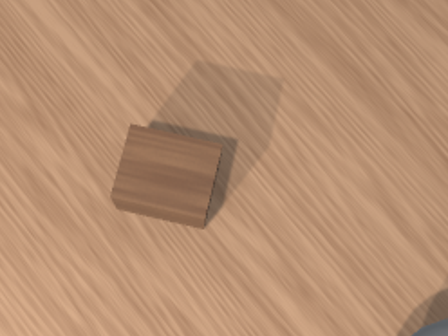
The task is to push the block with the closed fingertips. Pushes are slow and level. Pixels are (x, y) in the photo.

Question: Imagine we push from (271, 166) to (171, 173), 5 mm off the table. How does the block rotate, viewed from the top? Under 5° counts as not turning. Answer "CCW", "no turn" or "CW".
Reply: CCW
